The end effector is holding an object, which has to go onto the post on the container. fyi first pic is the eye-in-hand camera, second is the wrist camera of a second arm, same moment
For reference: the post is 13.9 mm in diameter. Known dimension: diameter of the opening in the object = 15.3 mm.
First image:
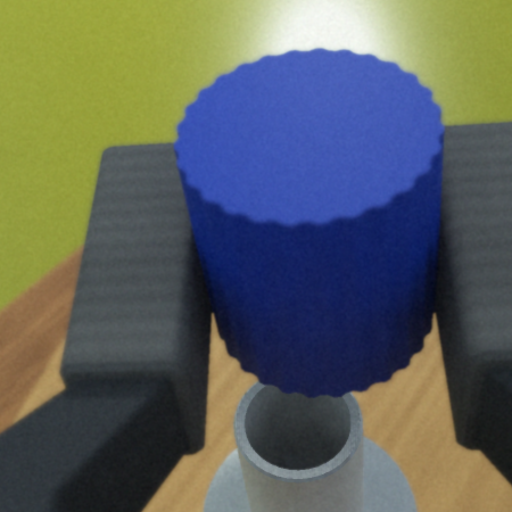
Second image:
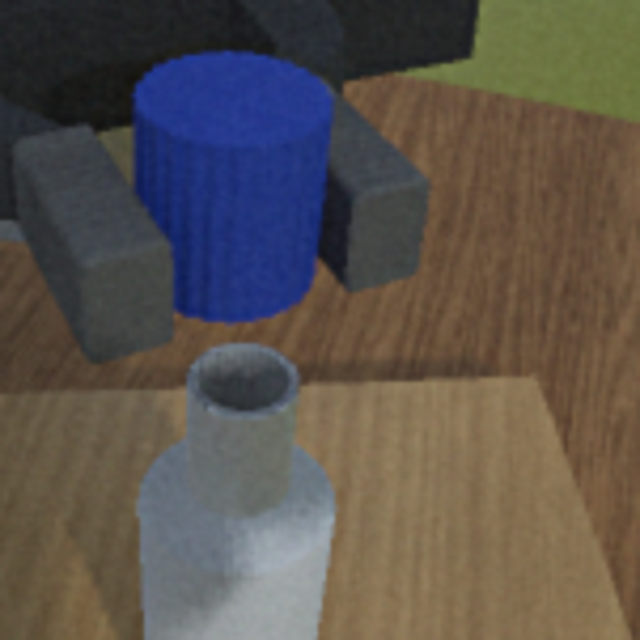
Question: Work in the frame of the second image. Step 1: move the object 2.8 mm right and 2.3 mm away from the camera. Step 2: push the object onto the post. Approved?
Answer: Yes. It's already straight, so go ahead.
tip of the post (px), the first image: [297, 421]
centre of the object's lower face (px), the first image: [322, 303]
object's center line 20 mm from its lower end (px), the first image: [306, 140]
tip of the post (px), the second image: [243, 378]
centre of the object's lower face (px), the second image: [224, 266]
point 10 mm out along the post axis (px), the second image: [246, 315]
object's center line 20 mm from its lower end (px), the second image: [233, 107]
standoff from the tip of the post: 18.9 mm
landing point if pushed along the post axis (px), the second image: [220, 390]
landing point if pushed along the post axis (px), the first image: [329, 413]
